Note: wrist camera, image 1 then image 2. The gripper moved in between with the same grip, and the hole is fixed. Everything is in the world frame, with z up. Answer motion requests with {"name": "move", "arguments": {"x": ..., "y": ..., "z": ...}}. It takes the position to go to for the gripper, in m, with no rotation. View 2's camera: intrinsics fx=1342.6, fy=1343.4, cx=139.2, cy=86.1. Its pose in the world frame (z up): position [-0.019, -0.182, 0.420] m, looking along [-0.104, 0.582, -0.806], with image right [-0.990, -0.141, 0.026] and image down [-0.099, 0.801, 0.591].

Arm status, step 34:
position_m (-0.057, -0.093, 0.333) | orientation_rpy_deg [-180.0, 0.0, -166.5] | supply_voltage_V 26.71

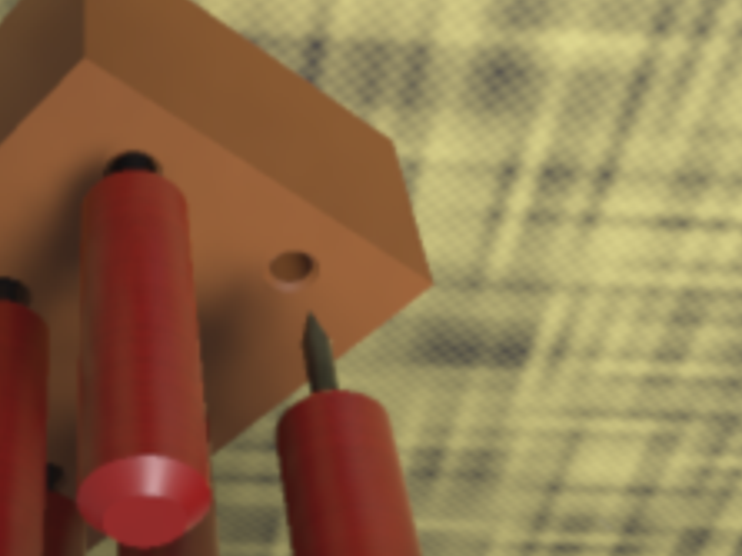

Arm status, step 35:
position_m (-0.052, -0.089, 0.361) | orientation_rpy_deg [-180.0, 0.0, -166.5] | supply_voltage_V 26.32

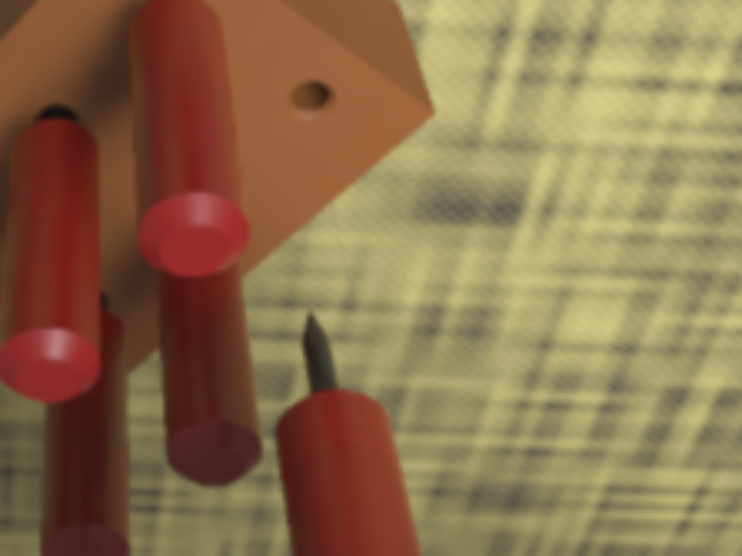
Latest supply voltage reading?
26.32 V
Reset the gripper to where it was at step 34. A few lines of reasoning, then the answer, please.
Now at (-0.052, -0.089, 0.361)
Move by (-0.005, -0.004, -0.028)
x: -0.052 - 0.005 = -0.057
y: -0.089 - 0.004 = -0.093
z: 0.361 - 0.028 = 0.333
Answer: {"name": "move", "arguments": {"x": -0.057, "y": -0.093, "z": 0.333}}
